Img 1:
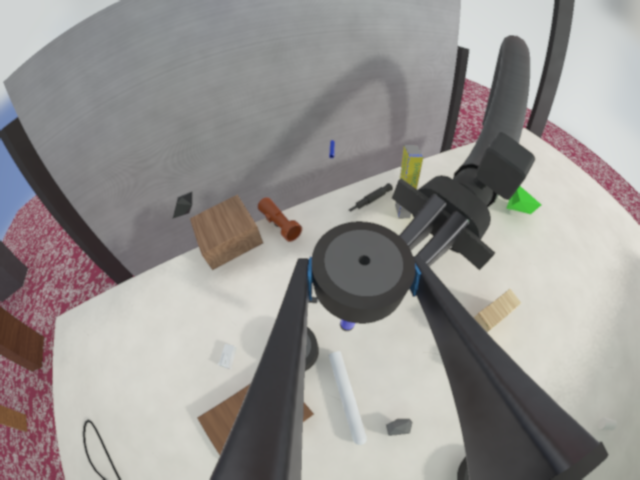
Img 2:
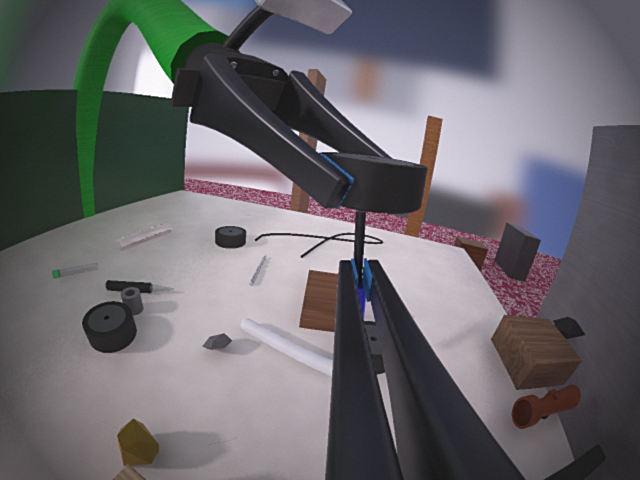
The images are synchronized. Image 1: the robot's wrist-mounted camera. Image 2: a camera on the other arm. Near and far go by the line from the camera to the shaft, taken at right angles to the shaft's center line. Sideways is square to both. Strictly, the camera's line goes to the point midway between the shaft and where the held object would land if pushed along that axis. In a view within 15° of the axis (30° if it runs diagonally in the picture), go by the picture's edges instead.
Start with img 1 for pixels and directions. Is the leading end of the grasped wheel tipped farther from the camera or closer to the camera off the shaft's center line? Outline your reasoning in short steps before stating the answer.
If it were straight, the grasped wheel would be seen about 25° from end-on
It's seen about 30° from end-on
Its tail end leans 30 - 25 = 5° farther from the camera, so its leading end points closer to the camera
Final answer: closer
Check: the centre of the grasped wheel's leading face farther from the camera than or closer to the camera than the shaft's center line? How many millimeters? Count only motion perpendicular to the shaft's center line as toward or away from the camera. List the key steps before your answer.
Img 1: leading end at [359, 280], shaft at [358, 292]
Img 2: leading end at [368, 198], shaft at [360, 211]
Let g be the gap along the axis, d the offset away from img 1's camera, and s the offset to the right in img 1
s ≈ -1.1 mm
In img 1 it looks 6.1 mm out along the axis: 0.38 g + 0.93 d + 0.01 s = 6.1
In img 2 it looks 6.0 mm out along the axis: 0.98 g - 0.17 d - 0.13 s = 6.0
Solving: g = 6.6 mm, d = 3.9 mm
Final answer: farther, 3.9 mm
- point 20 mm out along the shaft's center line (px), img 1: [363, 276]
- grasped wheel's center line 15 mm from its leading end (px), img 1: [363, 263]
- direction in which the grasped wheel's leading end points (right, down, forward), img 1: [0.01, 0.62, 0.78]
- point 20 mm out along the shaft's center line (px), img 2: [362, 167]
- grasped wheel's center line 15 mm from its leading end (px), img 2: [372, 164]
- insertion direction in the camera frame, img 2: [0.00, 0.95, 0.33]
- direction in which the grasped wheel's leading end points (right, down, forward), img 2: [-0.08, 0.92, 0.39]
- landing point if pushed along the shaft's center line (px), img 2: [367, 212]
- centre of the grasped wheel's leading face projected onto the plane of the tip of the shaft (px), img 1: [358, 285]
